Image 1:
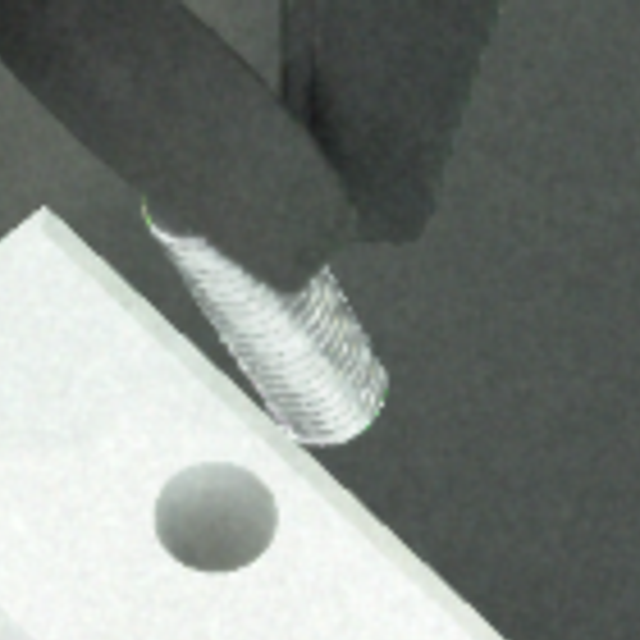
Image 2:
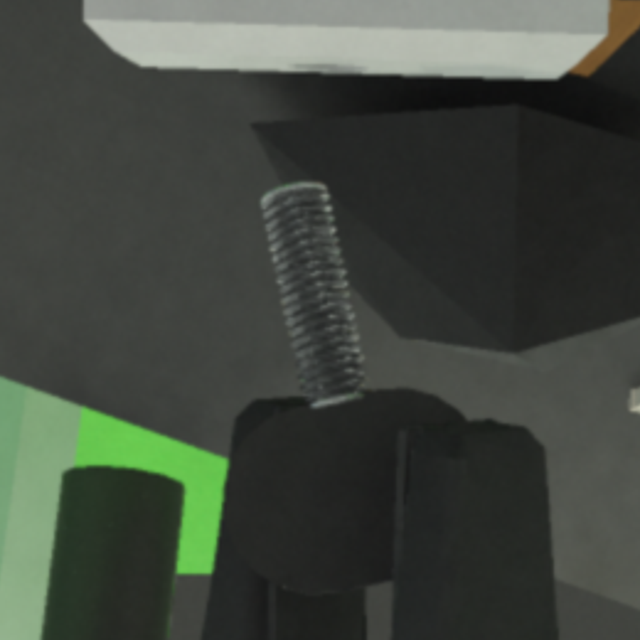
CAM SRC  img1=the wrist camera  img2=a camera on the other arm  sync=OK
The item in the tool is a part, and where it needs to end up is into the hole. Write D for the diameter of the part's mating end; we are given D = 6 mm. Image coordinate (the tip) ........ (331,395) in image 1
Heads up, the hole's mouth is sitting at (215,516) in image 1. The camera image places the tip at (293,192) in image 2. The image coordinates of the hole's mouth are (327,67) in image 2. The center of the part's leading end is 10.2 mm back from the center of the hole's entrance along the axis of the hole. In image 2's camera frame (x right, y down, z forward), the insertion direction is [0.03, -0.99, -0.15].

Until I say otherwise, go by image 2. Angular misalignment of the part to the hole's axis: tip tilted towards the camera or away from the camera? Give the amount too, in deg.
Away, 16 degrees
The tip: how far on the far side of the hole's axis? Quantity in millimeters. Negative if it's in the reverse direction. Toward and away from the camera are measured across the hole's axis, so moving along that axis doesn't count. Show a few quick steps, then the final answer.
Image 2: tip at (293,192), hole at (327,67)
Image 1: tip at (331,395), hole at (215,516)
Let g be the gap along the axis, d the offset away from image 2's camera, and s the offset to the right in image 2
s ≈ -2.6 mm
In image 2 it looks 10.6 mm out along the axis: 1.0 g + 0.08 d = 10.6
In image 1 it looks 5.5 mm across the axis (right is positive): 0.74 d - 0.68 s = 5.5
Solving: g = 10.2 mm, d = 5.0 mm
Answer: 5.0
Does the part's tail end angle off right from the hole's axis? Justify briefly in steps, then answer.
Tip at (293,192)
30 mm back along its center line: (366,533)
If it were straight, that would be at (284,535)
The difference has a component of 80.4 px right
At about 11.59 px/mm, that's 80.4 / 11.59 = 6.9 mm
Its tail end leans asin(6.9 / 30) = 13° that way, so its tip points left
Answer: Yes
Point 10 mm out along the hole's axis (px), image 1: (220,419)
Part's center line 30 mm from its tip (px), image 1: (110,39)
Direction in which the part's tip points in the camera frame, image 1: [0.37, 0.29, 0.88]
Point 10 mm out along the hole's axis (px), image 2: (324,190)
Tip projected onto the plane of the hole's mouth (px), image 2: (296,71)
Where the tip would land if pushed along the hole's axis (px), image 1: (320,495)
